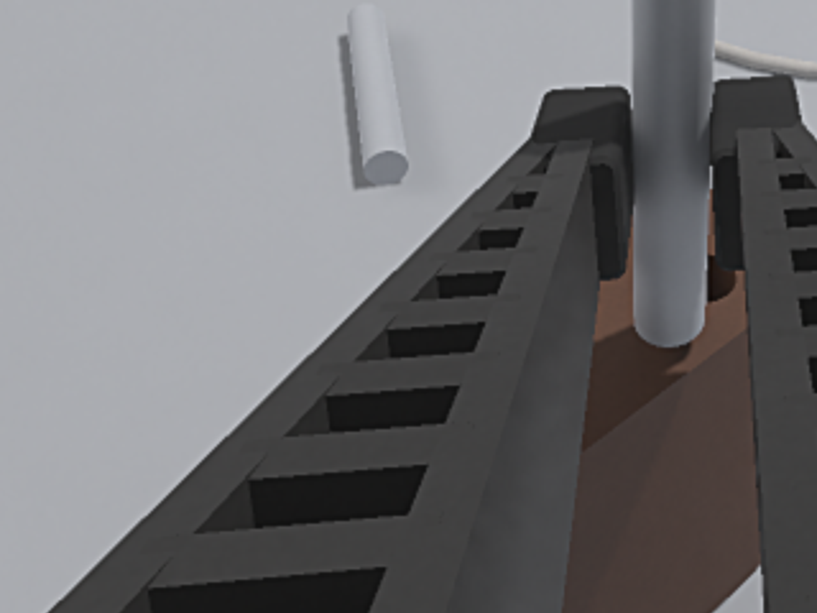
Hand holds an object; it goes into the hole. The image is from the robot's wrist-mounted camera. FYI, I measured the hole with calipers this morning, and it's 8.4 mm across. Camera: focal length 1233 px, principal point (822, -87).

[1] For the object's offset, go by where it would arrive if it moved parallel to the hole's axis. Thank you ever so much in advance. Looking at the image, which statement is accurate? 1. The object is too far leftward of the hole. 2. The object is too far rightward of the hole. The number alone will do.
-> 1
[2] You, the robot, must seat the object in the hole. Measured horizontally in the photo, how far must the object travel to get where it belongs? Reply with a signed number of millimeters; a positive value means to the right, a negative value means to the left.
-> +3.1 mm
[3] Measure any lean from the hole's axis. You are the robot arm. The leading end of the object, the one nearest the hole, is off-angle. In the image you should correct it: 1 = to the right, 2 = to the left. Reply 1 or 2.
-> 2
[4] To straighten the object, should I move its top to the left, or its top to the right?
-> Top to the right
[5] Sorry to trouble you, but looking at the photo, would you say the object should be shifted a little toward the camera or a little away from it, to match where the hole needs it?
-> away
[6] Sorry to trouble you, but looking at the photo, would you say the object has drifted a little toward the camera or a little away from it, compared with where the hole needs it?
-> toward
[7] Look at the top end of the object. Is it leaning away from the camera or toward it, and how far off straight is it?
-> Toward the camera, 7.0 degrees
